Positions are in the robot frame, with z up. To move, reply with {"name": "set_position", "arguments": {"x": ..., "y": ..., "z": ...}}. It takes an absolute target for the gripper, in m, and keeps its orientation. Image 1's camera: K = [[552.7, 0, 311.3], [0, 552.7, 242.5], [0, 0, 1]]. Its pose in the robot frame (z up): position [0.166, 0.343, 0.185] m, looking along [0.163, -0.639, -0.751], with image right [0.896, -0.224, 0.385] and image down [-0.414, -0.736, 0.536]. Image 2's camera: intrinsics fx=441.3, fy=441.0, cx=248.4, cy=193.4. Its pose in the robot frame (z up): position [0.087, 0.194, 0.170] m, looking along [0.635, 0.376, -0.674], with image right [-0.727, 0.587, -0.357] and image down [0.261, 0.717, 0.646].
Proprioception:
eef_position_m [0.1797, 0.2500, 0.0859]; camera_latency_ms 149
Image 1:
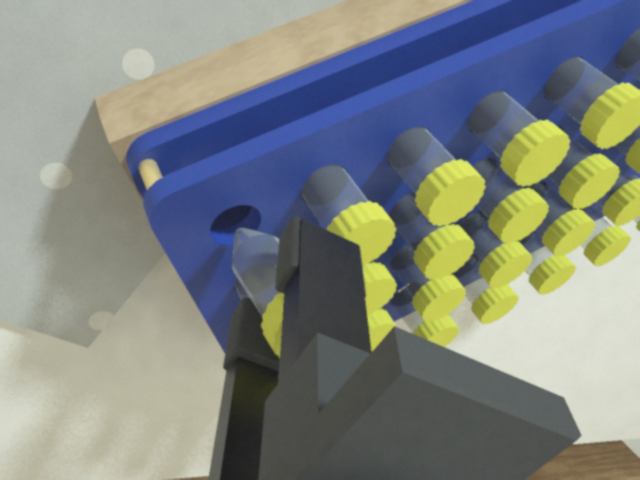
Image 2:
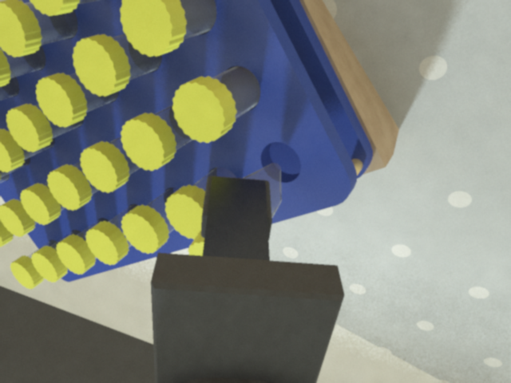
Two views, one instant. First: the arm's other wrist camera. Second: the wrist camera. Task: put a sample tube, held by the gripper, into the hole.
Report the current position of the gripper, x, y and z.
[0.1797, 0.2500, 0.0859]
